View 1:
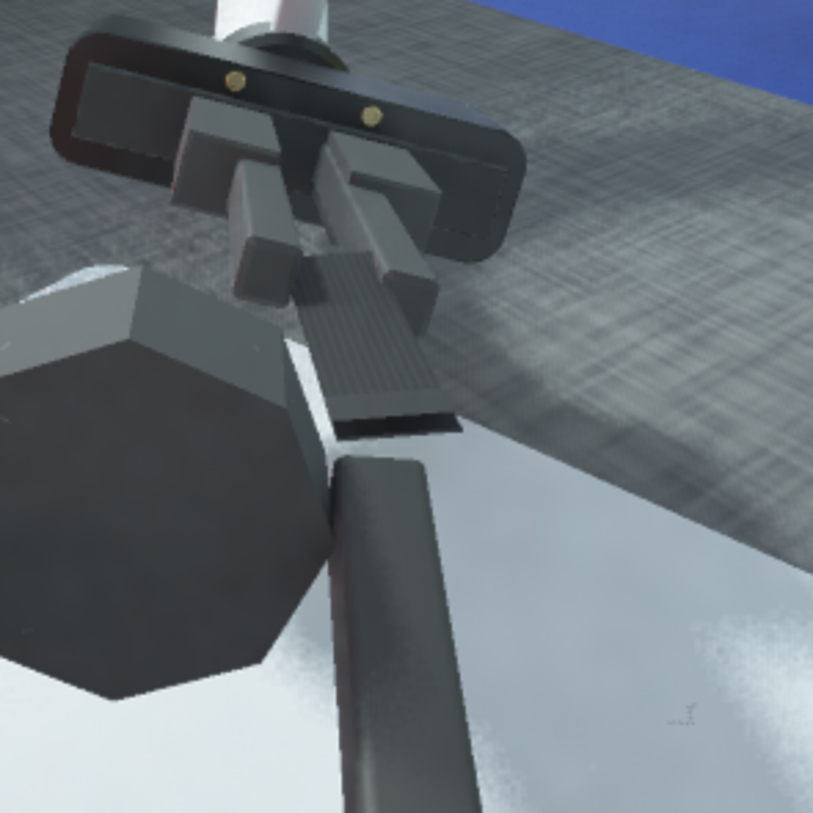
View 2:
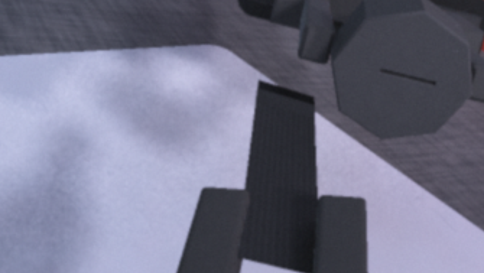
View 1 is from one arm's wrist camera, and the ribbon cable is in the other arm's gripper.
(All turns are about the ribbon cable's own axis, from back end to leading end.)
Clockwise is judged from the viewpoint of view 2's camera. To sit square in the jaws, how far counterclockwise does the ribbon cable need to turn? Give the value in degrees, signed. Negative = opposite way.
18

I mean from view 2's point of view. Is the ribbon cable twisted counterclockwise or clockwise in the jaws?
clockwise
